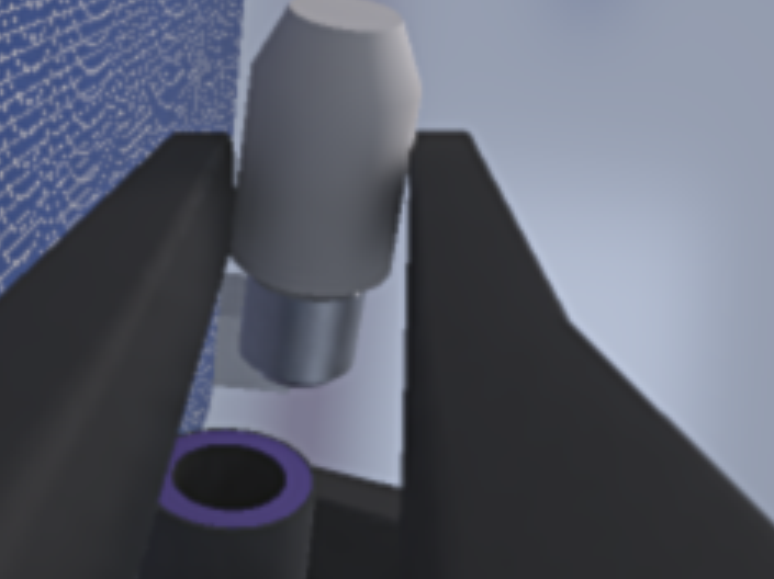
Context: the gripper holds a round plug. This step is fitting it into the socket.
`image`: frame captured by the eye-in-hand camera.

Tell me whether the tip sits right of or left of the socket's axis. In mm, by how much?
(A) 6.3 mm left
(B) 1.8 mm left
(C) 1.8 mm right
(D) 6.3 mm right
D
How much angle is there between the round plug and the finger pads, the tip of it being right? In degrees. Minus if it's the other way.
-9
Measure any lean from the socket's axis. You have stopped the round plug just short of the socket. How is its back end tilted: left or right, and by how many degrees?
Right, 2°
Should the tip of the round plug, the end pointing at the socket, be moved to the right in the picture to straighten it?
Yes
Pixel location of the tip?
[294, 366]
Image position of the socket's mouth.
[229, 476]
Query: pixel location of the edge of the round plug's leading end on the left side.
[253, 361]
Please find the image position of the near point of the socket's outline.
[224, 511]
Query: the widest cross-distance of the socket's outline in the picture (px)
116 px
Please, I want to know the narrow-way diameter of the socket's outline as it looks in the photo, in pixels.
68 px
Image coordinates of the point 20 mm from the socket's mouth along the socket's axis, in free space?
[241, 329]
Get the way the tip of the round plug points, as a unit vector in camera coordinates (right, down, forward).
[-0.15, 0.90, 0.41]
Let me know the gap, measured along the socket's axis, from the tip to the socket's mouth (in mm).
16.5 mm
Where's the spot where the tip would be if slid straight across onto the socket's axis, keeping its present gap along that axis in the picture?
[239, 356]
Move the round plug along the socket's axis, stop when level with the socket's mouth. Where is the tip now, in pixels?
[282, 486]
